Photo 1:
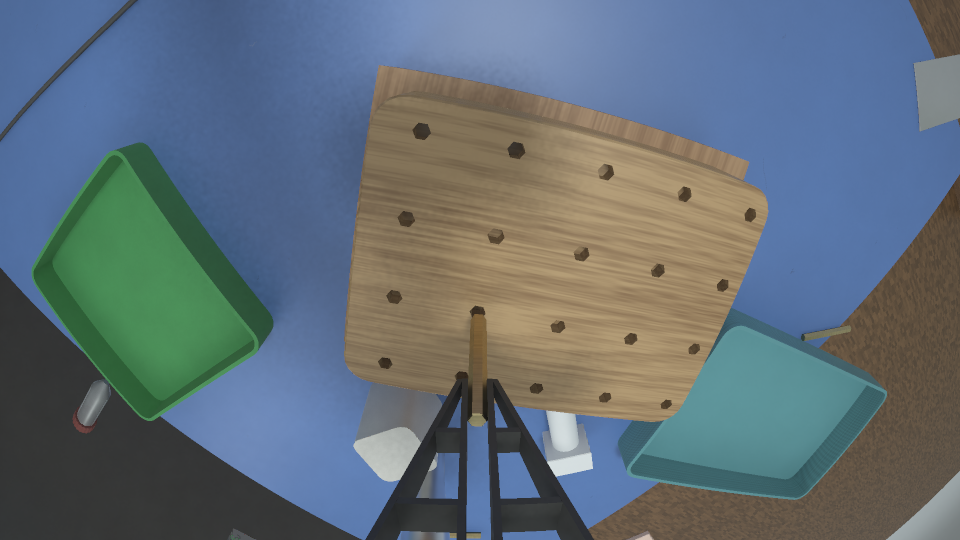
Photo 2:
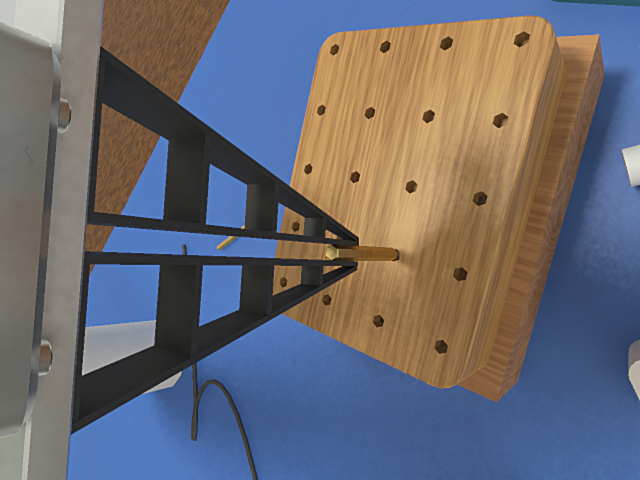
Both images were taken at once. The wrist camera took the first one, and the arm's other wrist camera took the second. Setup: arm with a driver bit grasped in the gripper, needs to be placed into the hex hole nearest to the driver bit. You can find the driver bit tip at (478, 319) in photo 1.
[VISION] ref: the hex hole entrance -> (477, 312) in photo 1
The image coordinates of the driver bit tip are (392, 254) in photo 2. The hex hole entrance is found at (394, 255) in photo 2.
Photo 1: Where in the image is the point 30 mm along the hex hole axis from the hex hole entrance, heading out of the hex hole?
(478, 363)
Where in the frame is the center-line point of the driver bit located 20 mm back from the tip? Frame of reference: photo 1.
(478, 356)
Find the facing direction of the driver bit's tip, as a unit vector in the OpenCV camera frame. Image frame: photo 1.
[0.02, -0.48, 0.88]
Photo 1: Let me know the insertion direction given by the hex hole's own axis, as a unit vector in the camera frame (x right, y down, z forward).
[0.00, -0.42, 0.91]
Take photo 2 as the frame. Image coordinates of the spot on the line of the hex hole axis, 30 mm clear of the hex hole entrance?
(356, 252)
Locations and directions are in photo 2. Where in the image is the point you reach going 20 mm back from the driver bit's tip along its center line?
(370, 253)
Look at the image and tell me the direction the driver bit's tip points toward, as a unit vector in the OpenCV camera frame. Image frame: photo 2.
[0.55, 0.04, 0.83]
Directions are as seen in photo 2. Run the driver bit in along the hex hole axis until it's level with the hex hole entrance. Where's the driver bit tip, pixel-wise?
(396, 254)
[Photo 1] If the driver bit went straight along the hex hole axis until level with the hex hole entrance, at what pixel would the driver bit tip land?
(478, 314)
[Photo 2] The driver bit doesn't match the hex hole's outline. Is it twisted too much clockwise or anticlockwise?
anticlockwise
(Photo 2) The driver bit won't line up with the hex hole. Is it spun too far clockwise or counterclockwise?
It's spun 12° too far counterclockwise.
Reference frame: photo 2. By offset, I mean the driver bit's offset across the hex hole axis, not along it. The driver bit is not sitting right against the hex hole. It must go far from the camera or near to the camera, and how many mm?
Far from the camera, by 0.7 mm.
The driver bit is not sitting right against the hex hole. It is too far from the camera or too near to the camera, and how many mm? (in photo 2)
Too near to the camera, by 0.7 mm.
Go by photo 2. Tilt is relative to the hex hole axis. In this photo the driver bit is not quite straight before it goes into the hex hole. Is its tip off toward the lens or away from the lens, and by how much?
Away from the lens, 4°
